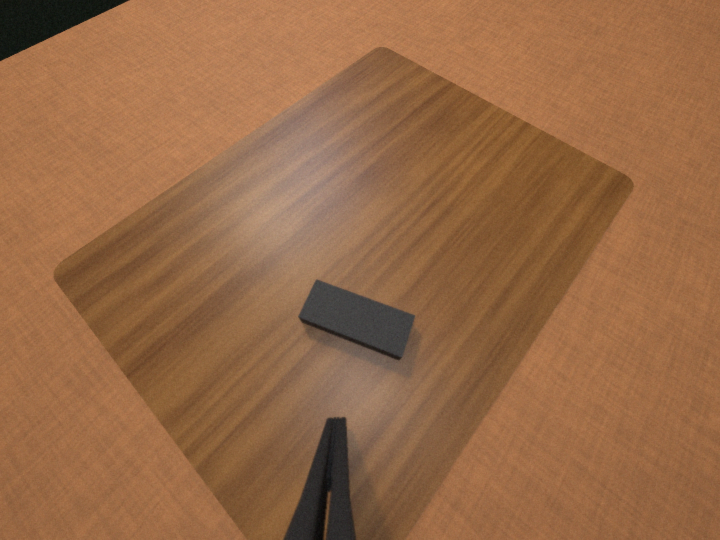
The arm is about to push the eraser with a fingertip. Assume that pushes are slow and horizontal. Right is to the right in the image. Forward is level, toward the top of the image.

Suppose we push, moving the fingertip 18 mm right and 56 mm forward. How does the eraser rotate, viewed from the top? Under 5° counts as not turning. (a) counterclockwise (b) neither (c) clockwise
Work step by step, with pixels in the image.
The push goes from (336, 422) to (373, 304).
In the image, it goes mostly up.
The center of mass is at (356, 319).
The push's line passes right of the center of mass.
Pushing up, right of the center of mass, turns it counterclockwise.
Answer: a

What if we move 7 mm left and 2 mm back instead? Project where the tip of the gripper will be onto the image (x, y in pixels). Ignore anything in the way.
(320, 428)

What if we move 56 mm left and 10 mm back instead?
(210, 447)
